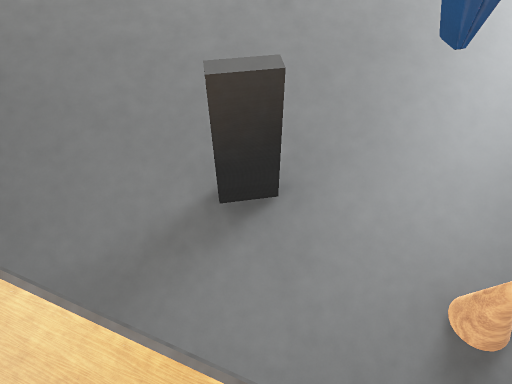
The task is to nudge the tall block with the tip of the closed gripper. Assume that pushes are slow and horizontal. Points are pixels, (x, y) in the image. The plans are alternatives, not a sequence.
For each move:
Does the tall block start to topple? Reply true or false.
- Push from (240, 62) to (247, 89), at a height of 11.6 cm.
true
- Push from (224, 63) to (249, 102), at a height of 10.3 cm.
true
